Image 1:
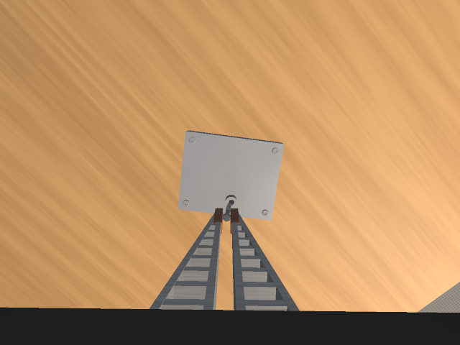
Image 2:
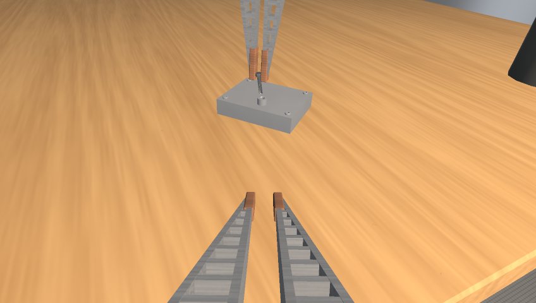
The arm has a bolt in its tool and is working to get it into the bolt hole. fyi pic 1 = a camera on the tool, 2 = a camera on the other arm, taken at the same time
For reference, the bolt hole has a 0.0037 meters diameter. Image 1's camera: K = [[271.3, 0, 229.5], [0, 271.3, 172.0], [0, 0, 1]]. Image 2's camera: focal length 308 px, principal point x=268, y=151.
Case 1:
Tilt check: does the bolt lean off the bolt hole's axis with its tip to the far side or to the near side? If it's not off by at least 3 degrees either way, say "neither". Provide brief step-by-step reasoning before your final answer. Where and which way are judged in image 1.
If it were straight, the bolt would be seen about 18° from end-on
It's seen about 28° from end-on
Its rear end leans 28 - 18 = 10° to the far side, so its tip points to the near side
Answer: near side
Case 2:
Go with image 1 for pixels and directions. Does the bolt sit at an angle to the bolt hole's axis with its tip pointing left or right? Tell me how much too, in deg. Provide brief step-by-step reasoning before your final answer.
Tip at x=229, y=204
10 mm back along its center line: x=227, y=211
If it were straight, that would be at x=229, y=209
The difference has a component of 1.6 px left
At about 1.54 px/mm, that's 1.6 / 1.54 = 1.0 mm
Its rear end leans asin(1.0 / 10) = 6° that way, so its tip points right
Answer: 6 degrees right
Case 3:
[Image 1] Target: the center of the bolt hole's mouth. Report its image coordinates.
x=231, y=202
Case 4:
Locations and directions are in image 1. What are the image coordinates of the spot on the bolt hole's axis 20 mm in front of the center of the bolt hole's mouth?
x=231, y=211
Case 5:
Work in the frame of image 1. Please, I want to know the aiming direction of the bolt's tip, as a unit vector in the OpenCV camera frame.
[0.10, -0.35, 0.93]
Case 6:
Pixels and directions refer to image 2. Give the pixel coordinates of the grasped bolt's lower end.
x=260, y=93
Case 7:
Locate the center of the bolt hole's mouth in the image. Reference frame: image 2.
x=262, y=97
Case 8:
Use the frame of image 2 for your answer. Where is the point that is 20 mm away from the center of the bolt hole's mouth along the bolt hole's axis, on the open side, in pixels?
x=263, y=74
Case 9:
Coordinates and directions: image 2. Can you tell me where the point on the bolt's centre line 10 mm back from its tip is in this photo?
x=259, y=82
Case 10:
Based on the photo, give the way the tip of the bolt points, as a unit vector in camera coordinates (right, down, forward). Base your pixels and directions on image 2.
[0.09, 0.74, 0.67]
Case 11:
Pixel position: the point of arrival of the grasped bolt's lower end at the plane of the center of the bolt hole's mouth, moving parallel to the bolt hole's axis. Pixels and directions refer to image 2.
x=260, y=97
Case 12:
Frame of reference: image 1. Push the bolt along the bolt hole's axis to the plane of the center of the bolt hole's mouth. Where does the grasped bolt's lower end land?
x=229, y=202
